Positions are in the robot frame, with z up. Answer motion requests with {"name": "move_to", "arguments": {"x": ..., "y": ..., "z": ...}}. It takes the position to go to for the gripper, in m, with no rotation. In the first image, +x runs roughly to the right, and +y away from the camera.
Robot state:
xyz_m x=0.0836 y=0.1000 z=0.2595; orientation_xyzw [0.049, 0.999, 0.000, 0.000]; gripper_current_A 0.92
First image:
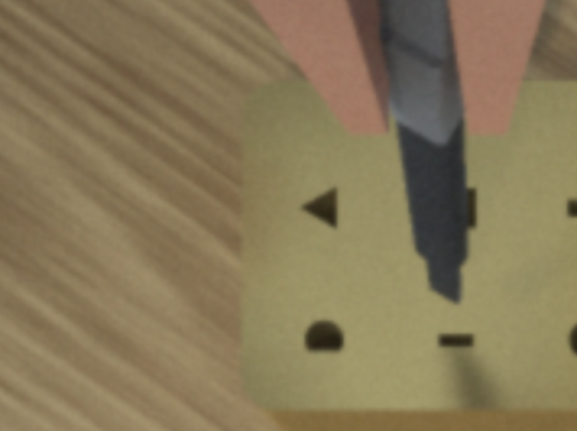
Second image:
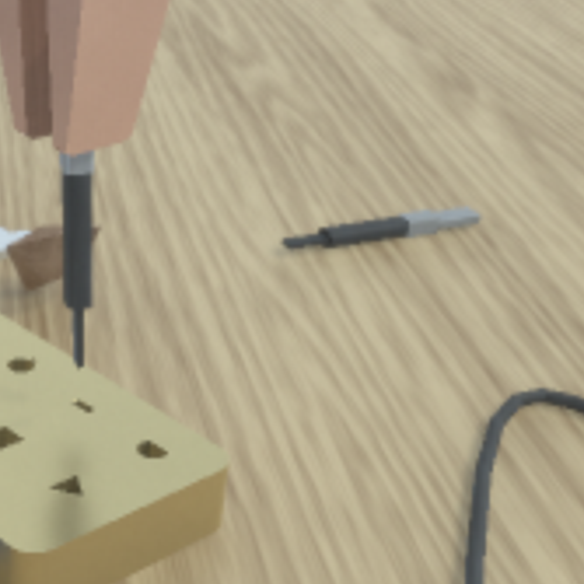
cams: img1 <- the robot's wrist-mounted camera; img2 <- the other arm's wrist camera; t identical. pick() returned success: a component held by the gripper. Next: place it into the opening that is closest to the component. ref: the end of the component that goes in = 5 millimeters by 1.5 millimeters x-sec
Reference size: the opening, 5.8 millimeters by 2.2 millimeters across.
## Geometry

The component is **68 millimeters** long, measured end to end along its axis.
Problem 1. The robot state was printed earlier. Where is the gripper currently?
x=0.0836 y=0.1000 z=0.2595

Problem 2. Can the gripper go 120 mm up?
{"name": "move_to", "arguments": {"x": 0.0836, "y": 0.1000, "z": 0.3795}}

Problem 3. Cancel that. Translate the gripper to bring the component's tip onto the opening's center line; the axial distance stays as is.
{"name": "move_to", "arguments": {"x": 0.0838, "y": 0.0977, "z": 0.2595}}
